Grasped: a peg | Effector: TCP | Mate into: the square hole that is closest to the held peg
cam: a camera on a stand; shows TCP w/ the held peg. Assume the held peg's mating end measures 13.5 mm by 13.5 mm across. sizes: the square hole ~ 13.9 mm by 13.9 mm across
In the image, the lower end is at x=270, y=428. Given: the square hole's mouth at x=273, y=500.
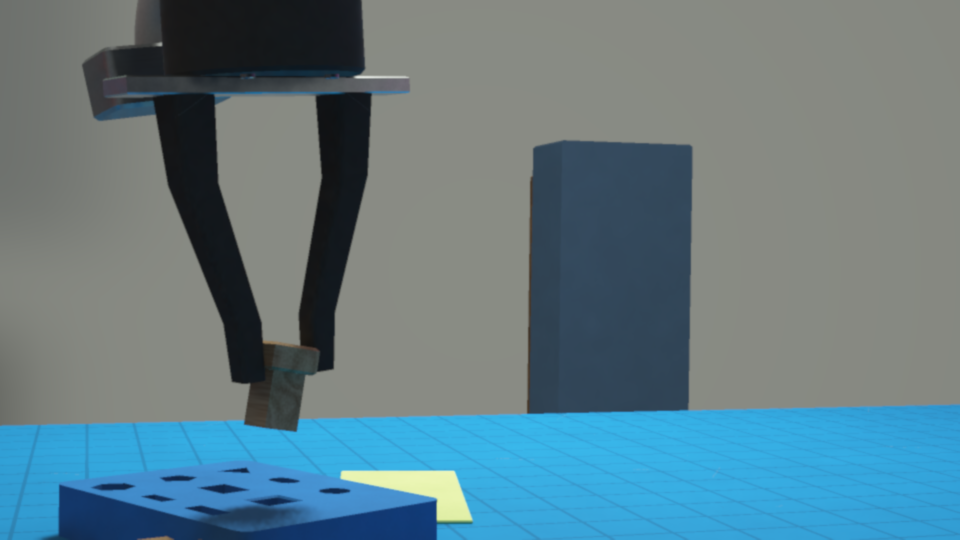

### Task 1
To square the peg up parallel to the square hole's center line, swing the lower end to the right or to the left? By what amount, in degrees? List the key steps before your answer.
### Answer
Lower end at x=270, y=428
30 mm back along its center line: x=283, y=344
If it were straight, that would be at x=271, y=343
The difference has a component of 12.1 px to the right
At about 2.86 px/mm, that's 12.1 / 2.86 = 4.2 mm
Its top leans asin(4.2 / 30) = 8° that way, so its lower end points to the left
=> Right, 8 degrees

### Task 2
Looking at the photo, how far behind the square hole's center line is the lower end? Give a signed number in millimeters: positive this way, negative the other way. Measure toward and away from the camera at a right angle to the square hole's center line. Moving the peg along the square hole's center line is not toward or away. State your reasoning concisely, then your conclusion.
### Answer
Lower end at x=270, y=428, square hole at x=273, y=500
Gap along the axis ≈ 26.1 mm
Pushed straight in, it lands at x=269, y=502
Its miss has a component of 2.1 px toward the viewer
Scale that way ≈ 0.52 px/mm
Offset = 2.1 / 0.52 = 4.0 mm
=> -4.0

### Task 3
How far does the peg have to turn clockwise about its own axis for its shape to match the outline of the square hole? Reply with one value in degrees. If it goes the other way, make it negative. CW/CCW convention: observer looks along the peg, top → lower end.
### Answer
-4

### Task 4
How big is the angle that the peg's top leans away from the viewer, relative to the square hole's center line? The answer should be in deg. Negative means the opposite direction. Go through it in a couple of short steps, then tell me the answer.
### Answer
If it were straight, the peg would be seen about 82° from end-on
It's seen about 89° from end-on
Its top leans 89 - 82 = 7° away from the viewer, so its lower end points toward the viewer
=> 7

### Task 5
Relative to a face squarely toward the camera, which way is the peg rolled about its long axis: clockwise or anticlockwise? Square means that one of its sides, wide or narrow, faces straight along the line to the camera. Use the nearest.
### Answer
Anticlockwise
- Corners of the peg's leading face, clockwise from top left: x=243, y=424, x=275, y=428, x=296, y=432, x=264, y=428
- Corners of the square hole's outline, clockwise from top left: x=245, y=499, x=277, y=495, x=301, y=500, x=269, y=505
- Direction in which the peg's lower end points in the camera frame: [-0.13, 0.98, -0.12]
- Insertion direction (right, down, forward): [-0.01, 1.00, 0.02]
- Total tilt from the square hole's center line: 10 degrees
